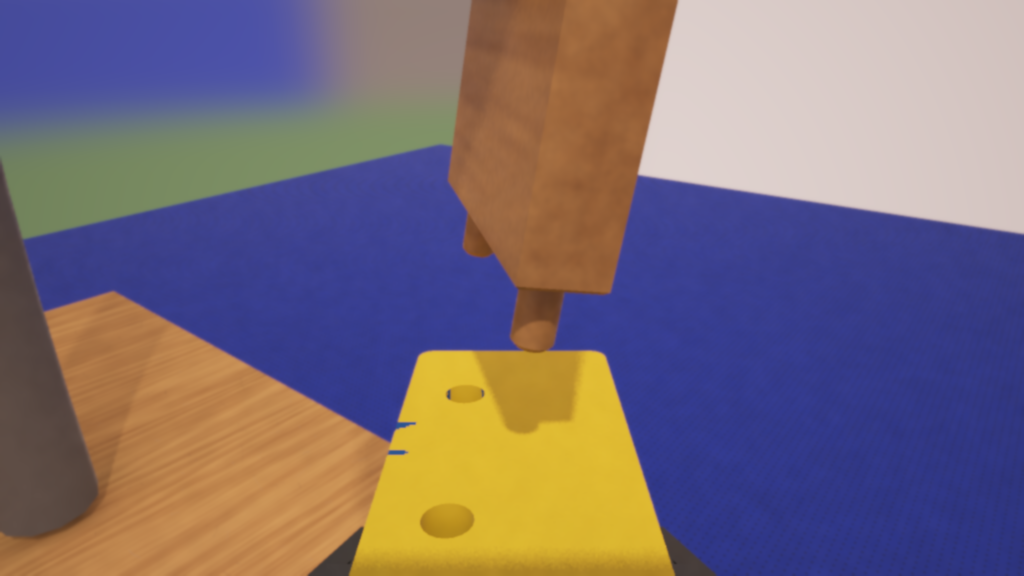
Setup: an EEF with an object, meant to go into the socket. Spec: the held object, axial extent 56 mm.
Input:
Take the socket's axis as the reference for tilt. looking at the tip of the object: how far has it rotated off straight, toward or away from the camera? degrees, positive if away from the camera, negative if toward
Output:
+3°
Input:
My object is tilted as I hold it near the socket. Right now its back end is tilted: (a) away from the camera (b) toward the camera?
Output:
b
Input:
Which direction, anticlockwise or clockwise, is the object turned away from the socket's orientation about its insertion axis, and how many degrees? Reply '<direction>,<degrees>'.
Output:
anticlockwise,14
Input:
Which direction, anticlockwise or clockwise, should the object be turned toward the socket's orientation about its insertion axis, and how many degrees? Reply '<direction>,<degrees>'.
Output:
clockwise,14
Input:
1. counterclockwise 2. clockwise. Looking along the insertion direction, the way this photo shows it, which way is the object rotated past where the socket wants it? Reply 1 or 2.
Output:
1
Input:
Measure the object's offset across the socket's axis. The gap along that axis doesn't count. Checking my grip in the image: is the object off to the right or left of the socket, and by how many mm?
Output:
Right, 5.2 mm
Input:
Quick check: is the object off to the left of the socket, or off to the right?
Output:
It's off to the right.
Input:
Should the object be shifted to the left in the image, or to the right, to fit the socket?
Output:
It should be shifted to the left.
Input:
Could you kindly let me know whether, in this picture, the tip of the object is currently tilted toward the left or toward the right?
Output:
The tip is tilted toward the left.
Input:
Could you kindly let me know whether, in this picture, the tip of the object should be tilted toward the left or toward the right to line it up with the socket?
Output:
The tip should be tilted toward the right.
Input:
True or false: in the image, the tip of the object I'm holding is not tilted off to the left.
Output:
False
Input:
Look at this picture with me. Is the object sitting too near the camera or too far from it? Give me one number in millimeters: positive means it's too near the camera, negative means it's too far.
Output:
-2.9 mm
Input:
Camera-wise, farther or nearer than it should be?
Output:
Farther
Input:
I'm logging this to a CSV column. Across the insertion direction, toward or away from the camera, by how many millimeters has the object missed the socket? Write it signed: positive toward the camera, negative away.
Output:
-2.9
